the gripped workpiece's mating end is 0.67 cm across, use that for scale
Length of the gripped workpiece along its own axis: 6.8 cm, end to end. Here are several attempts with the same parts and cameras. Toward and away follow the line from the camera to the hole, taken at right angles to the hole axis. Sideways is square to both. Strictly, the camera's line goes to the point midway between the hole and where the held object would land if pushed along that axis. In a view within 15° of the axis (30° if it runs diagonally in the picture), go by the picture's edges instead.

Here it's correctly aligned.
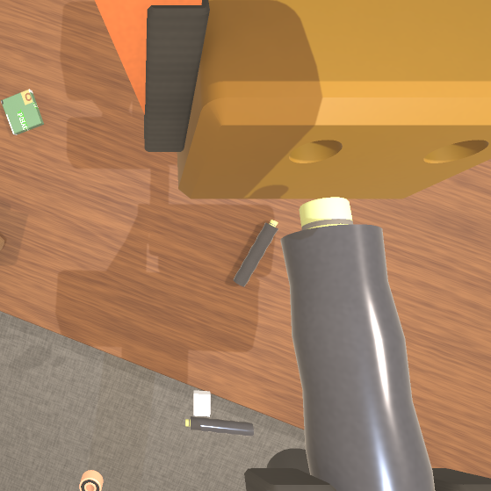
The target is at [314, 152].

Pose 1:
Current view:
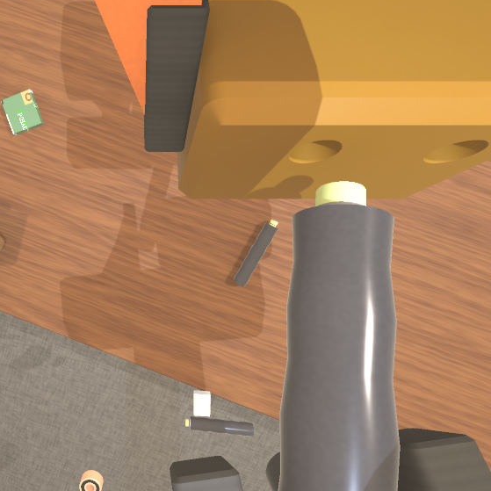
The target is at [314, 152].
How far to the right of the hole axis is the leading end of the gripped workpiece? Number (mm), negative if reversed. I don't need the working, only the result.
3
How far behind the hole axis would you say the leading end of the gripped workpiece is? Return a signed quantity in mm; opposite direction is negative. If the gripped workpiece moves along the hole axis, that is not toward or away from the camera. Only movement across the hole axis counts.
2

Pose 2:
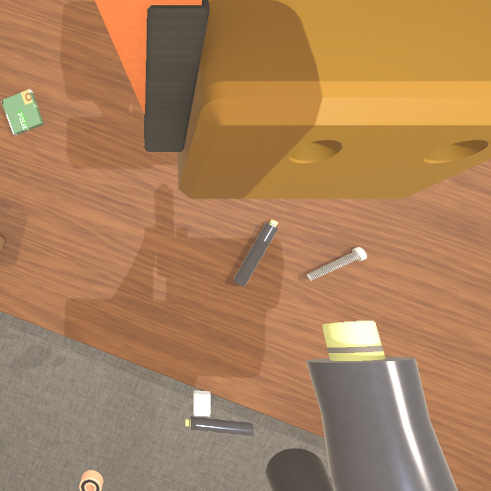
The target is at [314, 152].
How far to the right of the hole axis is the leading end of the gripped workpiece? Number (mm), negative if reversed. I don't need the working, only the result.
1
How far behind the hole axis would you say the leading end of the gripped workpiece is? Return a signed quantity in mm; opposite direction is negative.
4

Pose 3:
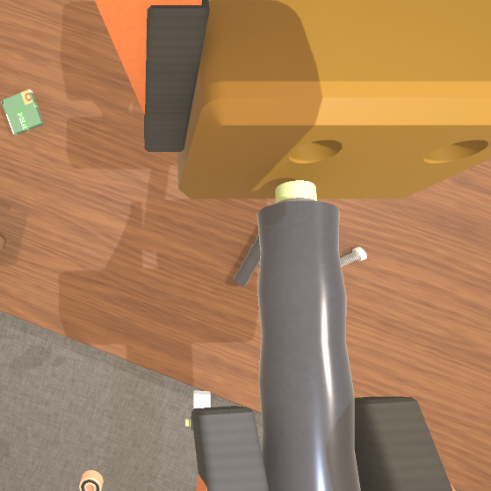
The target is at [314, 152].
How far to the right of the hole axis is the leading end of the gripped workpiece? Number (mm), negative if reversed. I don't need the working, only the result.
-4
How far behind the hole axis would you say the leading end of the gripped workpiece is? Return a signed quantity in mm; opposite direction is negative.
7

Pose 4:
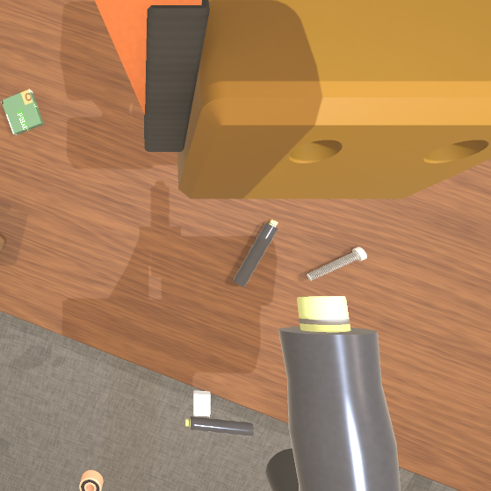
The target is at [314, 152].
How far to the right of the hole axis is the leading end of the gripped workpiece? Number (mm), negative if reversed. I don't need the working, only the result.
-2
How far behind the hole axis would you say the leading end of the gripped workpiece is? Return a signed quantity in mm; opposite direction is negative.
4

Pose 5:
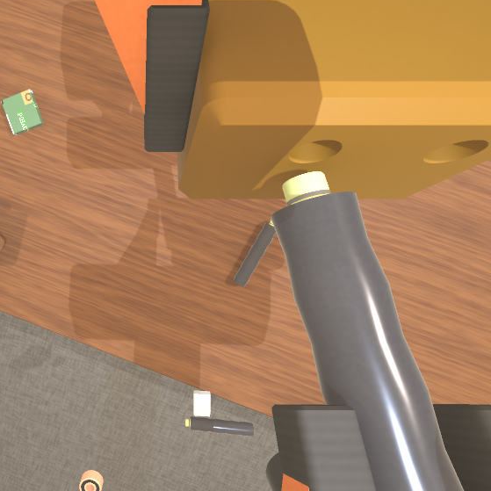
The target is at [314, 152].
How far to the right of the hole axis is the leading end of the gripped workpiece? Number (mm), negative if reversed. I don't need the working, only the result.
-2
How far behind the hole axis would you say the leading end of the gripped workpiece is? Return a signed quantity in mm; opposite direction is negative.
4

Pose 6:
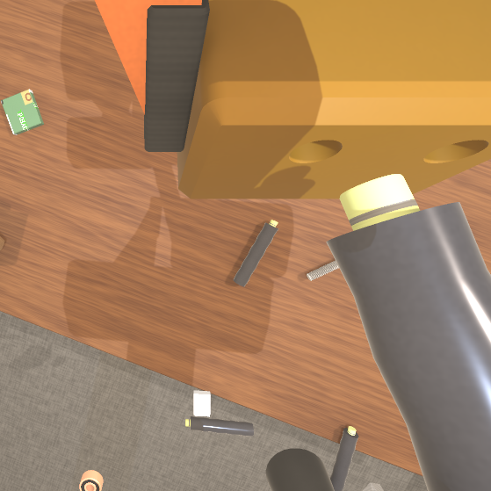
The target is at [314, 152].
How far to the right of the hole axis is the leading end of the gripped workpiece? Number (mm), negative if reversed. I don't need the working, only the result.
5
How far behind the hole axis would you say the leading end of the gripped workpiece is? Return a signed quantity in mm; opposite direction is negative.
-8
